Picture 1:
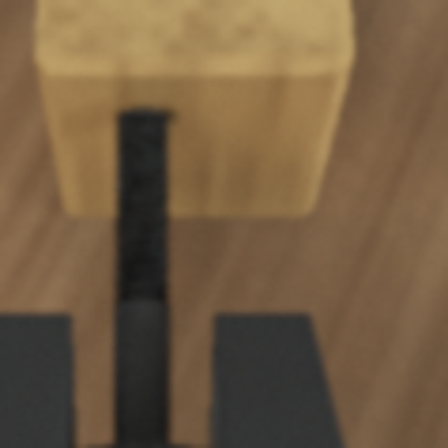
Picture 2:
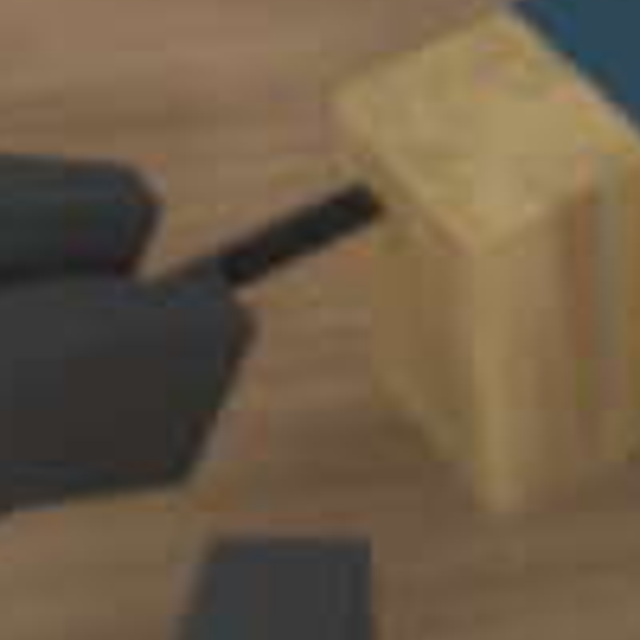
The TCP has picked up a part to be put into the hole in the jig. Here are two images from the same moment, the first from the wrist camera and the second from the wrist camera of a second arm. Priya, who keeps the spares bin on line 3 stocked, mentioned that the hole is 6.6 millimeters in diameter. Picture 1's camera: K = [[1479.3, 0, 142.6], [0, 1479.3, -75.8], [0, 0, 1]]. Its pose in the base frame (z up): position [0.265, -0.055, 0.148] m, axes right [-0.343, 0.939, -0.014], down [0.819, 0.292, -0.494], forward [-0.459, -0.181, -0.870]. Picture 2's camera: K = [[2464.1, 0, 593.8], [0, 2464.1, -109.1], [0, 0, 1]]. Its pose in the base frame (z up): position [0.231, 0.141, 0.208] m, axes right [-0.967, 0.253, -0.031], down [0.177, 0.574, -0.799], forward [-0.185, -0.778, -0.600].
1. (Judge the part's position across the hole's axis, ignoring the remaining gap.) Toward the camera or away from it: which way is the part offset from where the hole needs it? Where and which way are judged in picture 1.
Toward

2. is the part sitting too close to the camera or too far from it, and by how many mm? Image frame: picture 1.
too close to the camera, 4.8 mm
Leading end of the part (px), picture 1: (142, 117)
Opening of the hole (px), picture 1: (146, 118)
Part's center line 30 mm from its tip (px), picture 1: (142, 402)
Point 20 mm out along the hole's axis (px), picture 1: (147, 296)
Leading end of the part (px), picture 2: (369, 201)
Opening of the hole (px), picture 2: (386, 225)
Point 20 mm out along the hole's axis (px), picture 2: (243, 295)
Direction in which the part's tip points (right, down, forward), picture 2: [0.82, -0.36, 0.44]
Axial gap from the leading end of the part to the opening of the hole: 1.8 mm
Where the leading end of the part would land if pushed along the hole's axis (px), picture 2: (381, 195)
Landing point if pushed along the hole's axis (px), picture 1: (142, 101)

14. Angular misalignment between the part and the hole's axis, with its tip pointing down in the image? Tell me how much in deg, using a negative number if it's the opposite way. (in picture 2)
0
